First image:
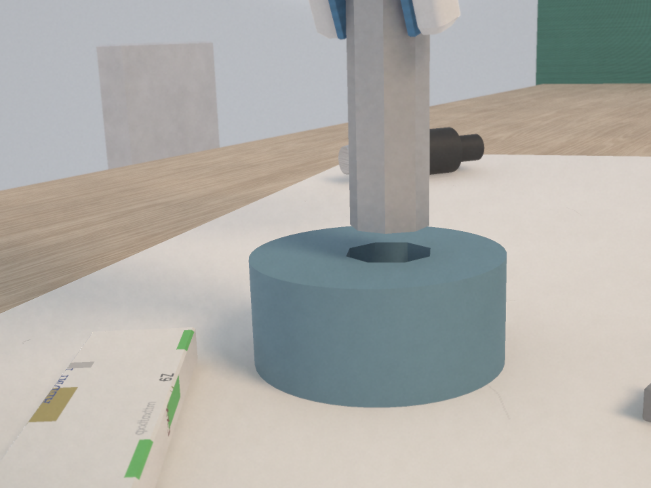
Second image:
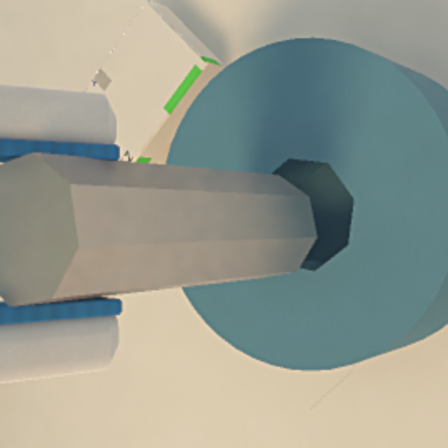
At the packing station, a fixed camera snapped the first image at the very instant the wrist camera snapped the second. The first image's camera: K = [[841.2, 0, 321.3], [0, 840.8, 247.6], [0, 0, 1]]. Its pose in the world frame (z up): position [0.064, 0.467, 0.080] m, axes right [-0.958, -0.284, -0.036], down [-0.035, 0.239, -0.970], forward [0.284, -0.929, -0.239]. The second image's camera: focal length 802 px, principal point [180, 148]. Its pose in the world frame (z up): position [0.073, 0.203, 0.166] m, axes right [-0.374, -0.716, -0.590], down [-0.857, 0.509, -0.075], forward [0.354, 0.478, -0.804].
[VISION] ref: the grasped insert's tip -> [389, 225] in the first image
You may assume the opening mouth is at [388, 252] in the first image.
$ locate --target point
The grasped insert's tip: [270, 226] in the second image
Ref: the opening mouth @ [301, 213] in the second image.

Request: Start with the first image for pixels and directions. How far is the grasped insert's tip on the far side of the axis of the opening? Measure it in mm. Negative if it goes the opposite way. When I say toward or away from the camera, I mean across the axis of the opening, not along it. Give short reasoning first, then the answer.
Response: The first image: leading end at [389, 225], opening at [388, 252]
The second image: leading end at [270, 226], opening at [301, 213]
Let g be the gap along the axis, d the offset away from the first image's camera, and s the offset to the right in the first image
s ≈ 0.3 mm
In the first image it looks 6.6 mm out along the axis: 0.97 g + 0.25 d = 6.6
In the second image it looks 5.7 mm out along the axis: 0.46 g - 0.67 d - 0.58 s = 5.7
Solving: g = 7.7 mm, d = -3.5 mm
Final answer: -3.5
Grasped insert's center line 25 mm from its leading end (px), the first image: [388, 122]
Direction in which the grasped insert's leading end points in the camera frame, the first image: [0.03, 0.97, 0.24]
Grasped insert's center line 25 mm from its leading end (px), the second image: [193, 227]
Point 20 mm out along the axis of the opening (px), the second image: [247, 212]
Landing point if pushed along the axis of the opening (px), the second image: [290, 226]
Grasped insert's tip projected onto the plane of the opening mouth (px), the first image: [389, 255]
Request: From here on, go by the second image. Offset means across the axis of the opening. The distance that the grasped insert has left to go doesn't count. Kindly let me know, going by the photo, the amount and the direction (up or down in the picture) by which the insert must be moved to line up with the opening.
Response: Up, 2.4 mm
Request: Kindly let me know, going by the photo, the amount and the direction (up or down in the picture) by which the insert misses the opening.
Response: Down, 2.4 mm
